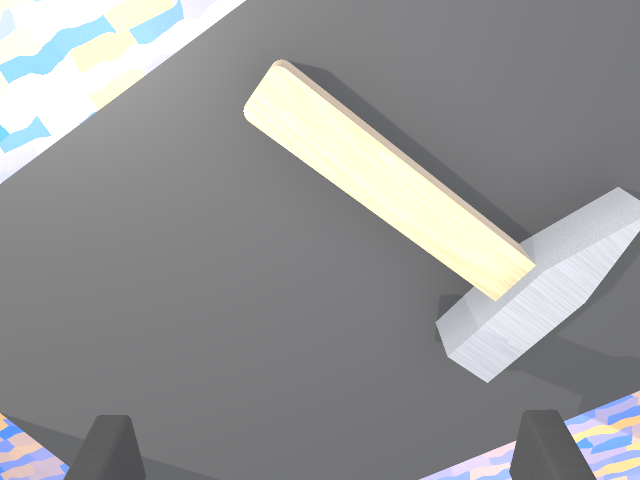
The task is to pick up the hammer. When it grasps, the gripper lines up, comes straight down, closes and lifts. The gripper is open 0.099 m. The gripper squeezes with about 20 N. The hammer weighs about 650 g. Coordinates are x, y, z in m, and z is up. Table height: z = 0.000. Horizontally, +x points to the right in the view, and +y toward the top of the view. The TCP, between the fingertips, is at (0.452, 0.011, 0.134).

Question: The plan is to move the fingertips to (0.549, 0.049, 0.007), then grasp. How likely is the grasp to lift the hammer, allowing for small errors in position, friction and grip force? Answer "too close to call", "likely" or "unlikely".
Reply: unlikely
